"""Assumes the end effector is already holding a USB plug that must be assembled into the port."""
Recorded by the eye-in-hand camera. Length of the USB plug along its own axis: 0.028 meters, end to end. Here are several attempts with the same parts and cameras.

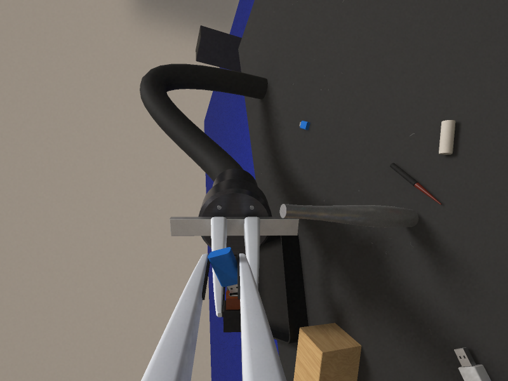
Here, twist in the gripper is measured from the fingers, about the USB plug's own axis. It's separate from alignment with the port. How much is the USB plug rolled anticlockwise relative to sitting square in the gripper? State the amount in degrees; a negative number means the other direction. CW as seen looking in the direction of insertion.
-10.7

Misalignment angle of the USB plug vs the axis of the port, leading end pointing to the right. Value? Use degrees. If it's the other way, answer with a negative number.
21.4

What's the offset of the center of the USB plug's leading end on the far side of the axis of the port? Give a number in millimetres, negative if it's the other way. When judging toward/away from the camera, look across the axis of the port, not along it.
-0.1

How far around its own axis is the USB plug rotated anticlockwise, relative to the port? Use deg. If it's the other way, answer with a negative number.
-10.5
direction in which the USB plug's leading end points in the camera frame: [0.34, 0.89, 0.30]

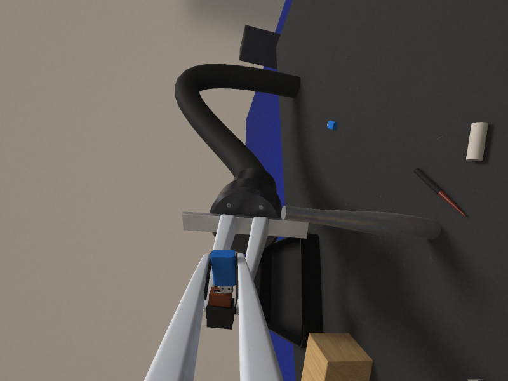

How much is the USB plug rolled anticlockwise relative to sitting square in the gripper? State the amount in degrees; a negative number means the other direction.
-7.7

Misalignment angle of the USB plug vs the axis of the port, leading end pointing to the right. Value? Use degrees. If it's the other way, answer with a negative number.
4.5

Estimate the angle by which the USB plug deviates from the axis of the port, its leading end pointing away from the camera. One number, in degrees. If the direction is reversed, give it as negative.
4.5

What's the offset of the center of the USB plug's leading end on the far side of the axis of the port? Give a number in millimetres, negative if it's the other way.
-1.8

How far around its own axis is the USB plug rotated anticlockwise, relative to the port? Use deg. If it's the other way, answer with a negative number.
1.2
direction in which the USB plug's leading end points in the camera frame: [0.04, 0.92, 0.40]

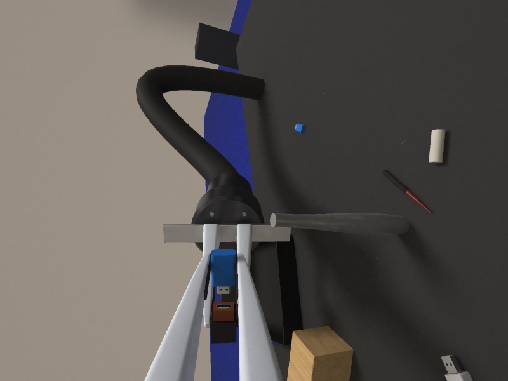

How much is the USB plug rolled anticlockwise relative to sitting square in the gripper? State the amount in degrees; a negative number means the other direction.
0.0

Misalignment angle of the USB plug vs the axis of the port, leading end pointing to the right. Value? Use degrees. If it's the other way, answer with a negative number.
0.0

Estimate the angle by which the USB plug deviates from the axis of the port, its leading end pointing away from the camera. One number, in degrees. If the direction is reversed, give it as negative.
0.0

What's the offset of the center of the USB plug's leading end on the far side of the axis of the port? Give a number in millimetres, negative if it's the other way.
0.0

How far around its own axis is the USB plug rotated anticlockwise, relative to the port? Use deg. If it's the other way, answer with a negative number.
0.0
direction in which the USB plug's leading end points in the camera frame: [-0.03, 0.95, 0.31]
